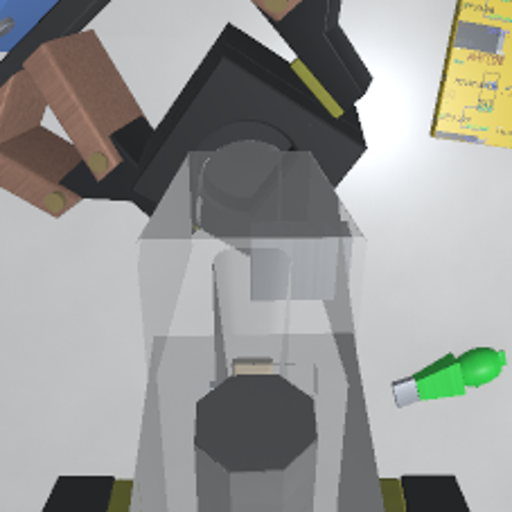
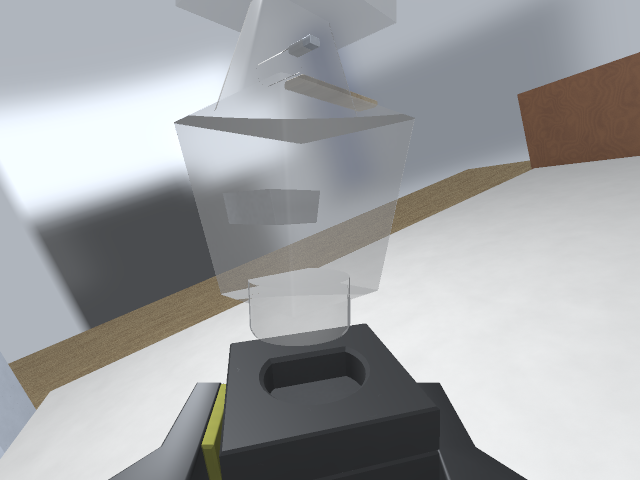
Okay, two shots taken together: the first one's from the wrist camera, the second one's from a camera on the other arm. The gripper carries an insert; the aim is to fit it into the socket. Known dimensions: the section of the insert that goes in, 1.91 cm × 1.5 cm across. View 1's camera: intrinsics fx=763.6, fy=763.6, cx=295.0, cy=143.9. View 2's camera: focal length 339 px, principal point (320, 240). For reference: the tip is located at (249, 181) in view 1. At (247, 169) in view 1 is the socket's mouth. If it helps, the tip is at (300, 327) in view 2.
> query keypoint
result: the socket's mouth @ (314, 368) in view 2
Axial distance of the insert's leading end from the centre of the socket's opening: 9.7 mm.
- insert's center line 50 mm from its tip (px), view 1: (252, 387)
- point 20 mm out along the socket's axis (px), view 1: (244, 220)
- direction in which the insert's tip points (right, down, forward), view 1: [-0.06, -0.50, 0.86]
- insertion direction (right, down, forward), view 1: [-0.03, -0.42, 0.91]
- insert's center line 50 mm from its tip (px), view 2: (293, 54)
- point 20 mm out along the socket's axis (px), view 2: (308, 272)
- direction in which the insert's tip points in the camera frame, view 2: [0.02, 1.00, 0.09]
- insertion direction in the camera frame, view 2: [0.06, 0.98, 0.18]
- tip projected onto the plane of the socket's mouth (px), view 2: (304, 372)
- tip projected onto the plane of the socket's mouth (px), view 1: (250, 159)

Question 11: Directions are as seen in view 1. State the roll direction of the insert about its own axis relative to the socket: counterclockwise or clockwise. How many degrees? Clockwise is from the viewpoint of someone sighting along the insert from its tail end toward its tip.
counterclockwise, 33.5 degrees

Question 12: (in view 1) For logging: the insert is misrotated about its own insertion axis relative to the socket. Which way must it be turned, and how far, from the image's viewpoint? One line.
clockwise 33.5 degrees

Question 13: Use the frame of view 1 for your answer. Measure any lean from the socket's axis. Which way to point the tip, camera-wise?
Away from the camera.

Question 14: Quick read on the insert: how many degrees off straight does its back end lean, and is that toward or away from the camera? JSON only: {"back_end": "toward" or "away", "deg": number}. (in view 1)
{"back_end": "away", "deg": 5.0}

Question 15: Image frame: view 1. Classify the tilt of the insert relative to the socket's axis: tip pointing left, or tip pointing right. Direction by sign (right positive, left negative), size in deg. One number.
-2.3

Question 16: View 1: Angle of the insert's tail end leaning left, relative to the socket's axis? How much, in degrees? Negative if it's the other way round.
-2.3

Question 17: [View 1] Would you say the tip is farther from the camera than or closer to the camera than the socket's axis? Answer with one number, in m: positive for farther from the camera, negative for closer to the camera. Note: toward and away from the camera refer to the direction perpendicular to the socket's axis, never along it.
-0.0024

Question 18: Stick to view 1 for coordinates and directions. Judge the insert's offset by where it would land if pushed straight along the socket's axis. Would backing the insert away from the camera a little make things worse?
No

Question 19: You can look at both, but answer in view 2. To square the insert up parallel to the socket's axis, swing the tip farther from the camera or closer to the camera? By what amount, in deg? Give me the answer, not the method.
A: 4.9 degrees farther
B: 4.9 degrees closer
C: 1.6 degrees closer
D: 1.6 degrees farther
A

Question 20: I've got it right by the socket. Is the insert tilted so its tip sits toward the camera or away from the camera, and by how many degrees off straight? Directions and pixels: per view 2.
Tip toward the camera, 4.9°
